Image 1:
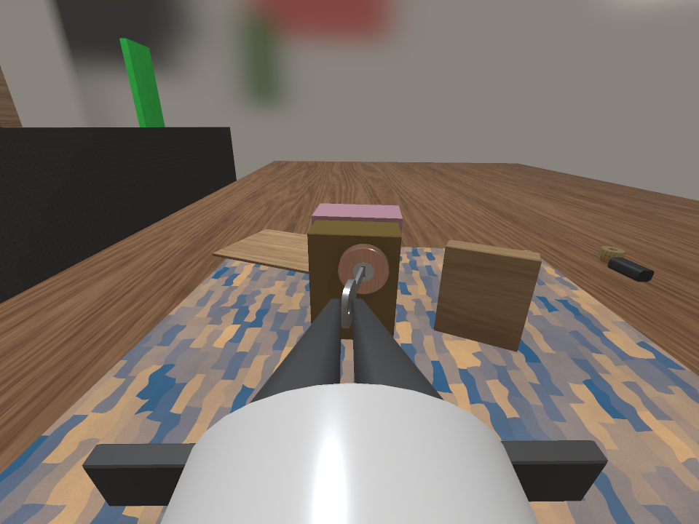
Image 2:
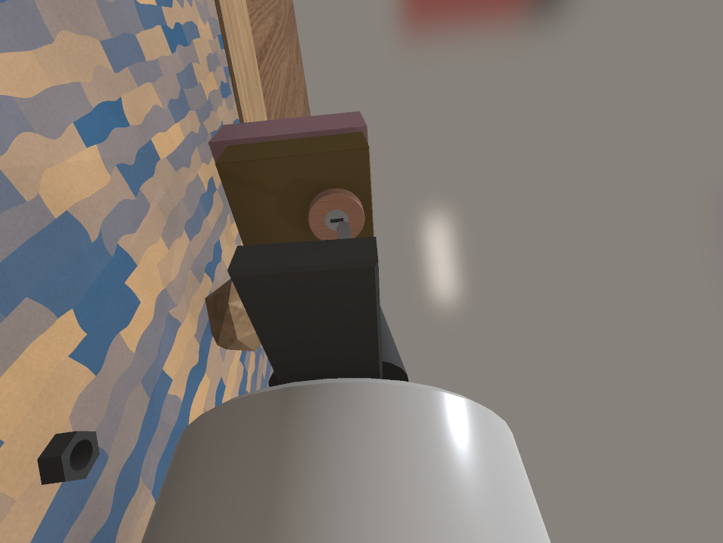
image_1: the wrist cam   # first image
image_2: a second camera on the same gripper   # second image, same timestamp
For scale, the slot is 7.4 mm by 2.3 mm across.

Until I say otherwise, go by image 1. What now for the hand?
Tilt the grasped key's tail end 8 deg right, pivoting on its tip. Shift the grasped key 2.6 mm away from the camera. Then push it straight in.
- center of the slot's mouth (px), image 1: (363, 271)
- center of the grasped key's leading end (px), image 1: (362, 270)
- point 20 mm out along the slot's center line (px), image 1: (362, 287)
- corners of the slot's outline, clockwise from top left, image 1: (361, 266), (365, 266), (365, 277), (361, 277)
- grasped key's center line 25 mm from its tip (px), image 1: (354, 289)
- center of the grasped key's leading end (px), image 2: (342, 222)
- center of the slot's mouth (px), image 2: (336, 220)
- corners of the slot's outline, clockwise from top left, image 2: (329, 219), (343, 217), (343, 221), (330, 223)
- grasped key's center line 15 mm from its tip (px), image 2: (343, 233)
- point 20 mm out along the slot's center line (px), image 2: (338, 239)
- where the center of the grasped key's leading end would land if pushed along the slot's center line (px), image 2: (341, 219)
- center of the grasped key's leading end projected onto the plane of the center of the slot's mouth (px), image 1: (363, 268)
